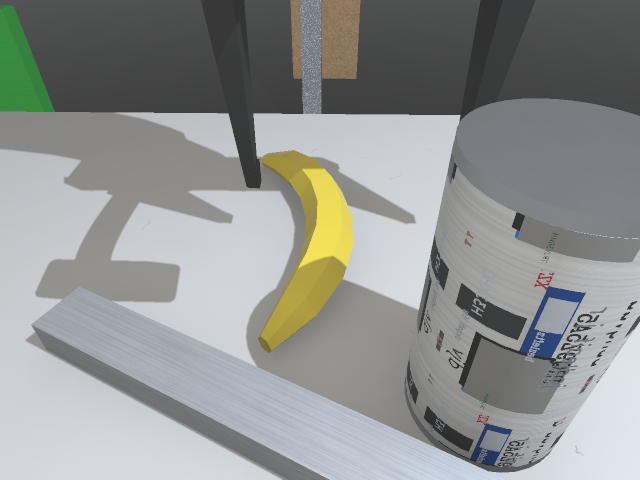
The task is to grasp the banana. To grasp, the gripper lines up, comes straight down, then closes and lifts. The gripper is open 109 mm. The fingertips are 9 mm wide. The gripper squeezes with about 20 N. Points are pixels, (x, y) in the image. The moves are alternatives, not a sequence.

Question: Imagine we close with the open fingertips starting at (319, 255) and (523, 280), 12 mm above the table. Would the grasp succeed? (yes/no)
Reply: no

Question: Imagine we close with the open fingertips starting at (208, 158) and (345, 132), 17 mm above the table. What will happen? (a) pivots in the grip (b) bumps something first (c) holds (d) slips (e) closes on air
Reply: e

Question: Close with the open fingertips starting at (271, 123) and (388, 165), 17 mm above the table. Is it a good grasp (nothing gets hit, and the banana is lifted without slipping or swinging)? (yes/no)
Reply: no
